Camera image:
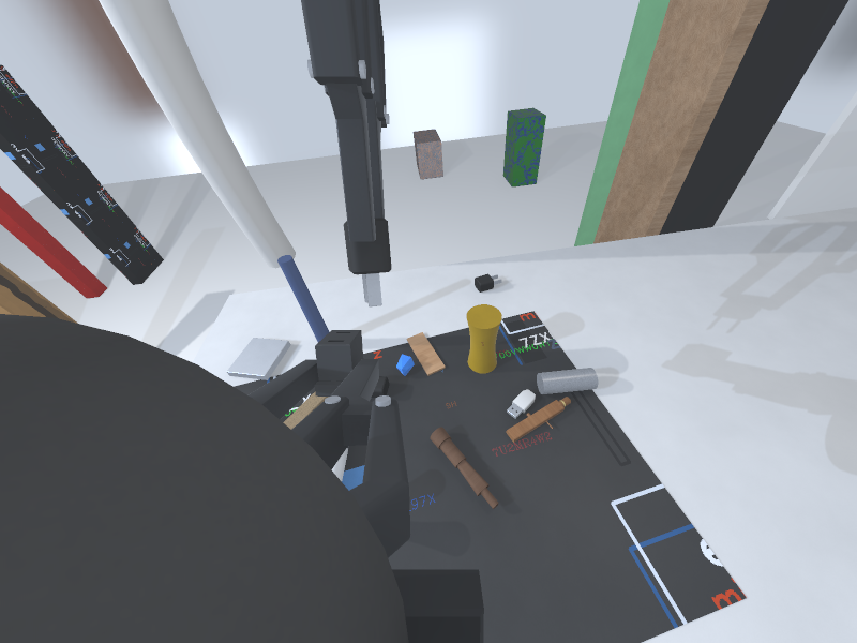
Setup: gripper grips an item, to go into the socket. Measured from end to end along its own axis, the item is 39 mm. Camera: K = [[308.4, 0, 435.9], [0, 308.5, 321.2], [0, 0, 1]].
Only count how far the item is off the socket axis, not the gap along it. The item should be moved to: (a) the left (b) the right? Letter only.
a

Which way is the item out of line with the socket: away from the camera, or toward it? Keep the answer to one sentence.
It is out of line away from the camera.

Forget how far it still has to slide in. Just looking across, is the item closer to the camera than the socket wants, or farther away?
farther away

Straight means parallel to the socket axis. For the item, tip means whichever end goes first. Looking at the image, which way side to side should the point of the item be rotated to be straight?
Left
